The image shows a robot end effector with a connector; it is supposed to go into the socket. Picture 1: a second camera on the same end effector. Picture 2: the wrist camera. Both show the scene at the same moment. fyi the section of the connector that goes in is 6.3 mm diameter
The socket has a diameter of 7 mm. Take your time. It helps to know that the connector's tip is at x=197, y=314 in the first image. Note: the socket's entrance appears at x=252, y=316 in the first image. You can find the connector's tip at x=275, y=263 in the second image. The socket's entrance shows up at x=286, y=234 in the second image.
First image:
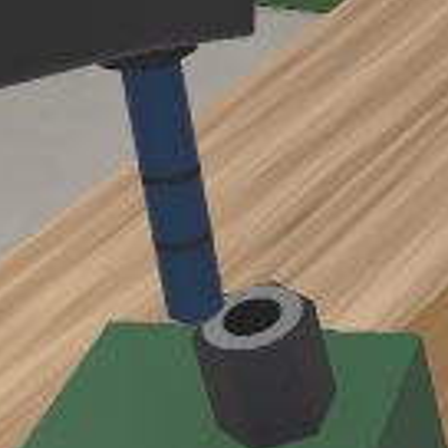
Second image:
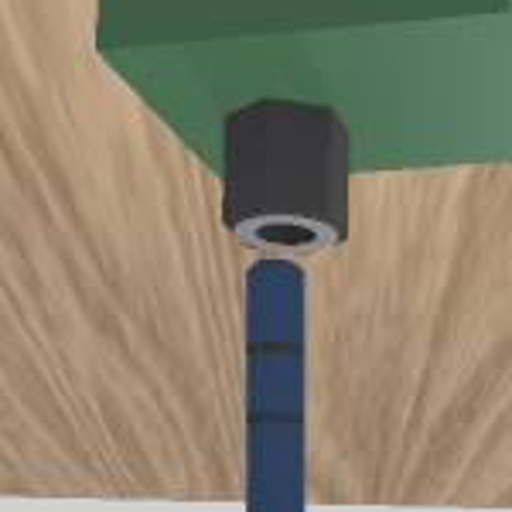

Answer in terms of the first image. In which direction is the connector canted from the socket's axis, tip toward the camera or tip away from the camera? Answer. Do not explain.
toward
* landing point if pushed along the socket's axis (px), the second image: x=276, y=206
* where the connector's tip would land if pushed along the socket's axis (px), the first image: x=211, y=363
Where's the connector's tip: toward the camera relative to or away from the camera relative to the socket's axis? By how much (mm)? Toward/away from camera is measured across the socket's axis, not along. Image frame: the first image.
toward, 6 mm
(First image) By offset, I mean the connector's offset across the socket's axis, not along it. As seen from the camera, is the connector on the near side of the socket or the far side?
near
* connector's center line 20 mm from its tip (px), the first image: x=165, y=142
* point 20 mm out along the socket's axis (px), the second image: x=283, y=406
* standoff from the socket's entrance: 6 mm
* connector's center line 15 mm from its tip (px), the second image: x=275, y=402
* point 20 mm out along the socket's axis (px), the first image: x=210, y=164
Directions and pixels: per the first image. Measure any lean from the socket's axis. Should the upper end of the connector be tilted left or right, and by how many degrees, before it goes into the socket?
Left, 5 degrees
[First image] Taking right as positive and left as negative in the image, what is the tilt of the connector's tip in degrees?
-5°
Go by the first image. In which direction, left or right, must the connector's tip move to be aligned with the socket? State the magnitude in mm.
right, 6 mm
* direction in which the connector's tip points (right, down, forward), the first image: [0.16, 0.96, 0.24]
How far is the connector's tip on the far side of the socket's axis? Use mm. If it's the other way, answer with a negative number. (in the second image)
-8
